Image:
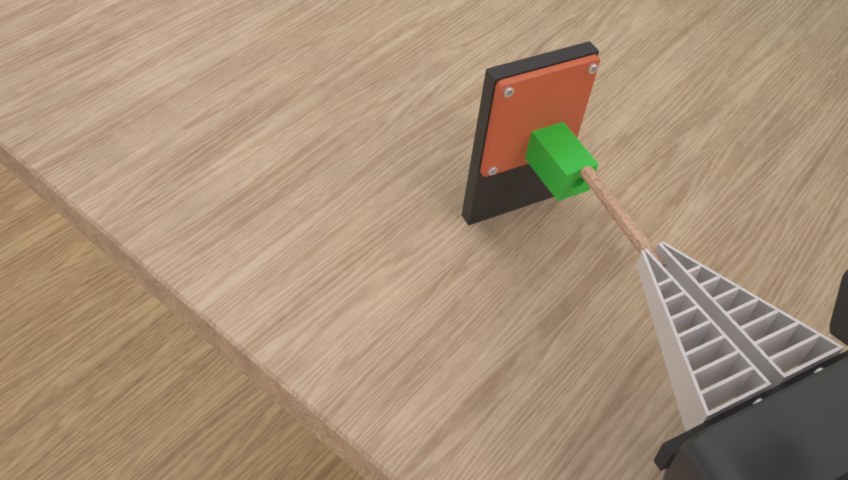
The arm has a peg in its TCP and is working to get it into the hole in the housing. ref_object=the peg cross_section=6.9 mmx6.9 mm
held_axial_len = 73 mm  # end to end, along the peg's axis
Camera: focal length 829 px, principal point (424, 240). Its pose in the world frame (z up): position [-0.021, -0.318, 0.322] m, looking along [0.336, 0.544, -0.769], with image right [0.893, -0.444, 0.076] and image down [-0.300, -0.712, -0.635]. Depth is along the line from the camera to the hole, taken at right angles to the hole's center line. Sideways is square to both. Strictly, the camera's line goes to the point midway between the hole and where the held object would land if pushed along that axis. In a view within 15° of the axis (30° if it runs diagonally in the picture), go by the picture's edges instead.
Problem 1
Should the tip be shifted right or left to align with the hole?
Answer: left
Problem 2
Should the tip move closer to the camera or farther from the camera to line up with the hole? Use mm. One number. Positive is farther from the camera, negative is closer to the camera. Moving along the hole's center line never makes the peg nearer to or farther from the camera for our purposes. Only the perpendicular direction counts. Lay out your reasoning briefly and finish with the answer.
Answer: Tip at (585, 169), hole at (578, 183)
Gap along the axis ≈ 1.8 mm
Pushed straight in, it lands at (583, 167)
Its miss has a component of 8.8 px closer to the camera
Scale that way ≈ 0.9 px/mm
Offset = 8.8 / 0.9 = 9.8 mm
Answer: 9.8
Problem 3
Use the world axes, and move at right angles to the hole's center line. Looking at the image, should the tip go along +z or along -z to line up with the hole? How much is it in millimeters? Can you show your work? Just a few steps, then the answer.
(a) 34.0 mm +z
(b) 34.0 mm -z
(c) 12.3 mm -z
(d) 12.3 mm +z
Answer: Move right ≈ -7.5 mm, along [0.80, 0.00, 0.60]
Move farther from the camera ≈ 9.8 mm, along [0.60, 0.00, -0.80]
z: -7.5 × 0.6 + 9.8 × -0.8 = -12.3 mm
Answer: c
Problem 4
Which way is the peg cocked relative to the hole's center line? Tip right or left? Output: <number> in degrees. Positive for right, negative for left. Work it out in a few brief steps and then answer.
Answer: Tip at (585, 169)
50 mm back along its center line: (635, 236)
If it were straight, that would be at (638, 233)
The difference has a component of 3.5 px left
At about 1.95 px/mm, that's 3.5 / 1.95 = 1.8 mm
Its tail end leans asin(1.8 / 50) = 2° that way, so its tip points right
Answer: 2
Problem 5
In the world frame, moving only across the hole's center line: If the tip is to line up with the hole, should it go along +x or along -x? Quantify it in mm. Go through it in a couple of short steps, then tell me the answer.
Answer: Move right ≈ -7.5 mm, along [0.80, 0.00, 0.60]
Move farther from the camera ≈ 9.8 mm, along [0.60, 0.00, -0.80]
x: -7.5 × 0.8 + 9.8 × 0.6 = -0.1 mm
Answer: -x, 0.1 mm
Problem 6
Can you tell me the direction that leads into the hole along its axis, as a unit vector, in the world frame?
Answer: [0.00, 1.00, 0.00]
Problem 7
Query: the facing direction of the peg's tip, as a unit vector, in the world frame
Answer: [0.02, 1.00, 0.03]
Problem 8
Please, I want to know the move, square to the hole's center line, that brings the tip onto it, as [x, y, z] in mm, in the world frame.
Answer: [-0.1, 0.0, -12.4]
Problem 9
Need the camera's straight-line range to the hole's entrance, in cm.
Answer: 47.9 cm
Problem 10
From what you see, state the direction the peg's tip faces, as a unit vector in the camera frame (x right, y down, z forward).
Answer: [-0.42, -0.74, 0.53]
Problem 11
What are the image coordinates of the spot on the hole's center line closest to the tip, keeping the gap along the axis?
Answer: (580, 185)
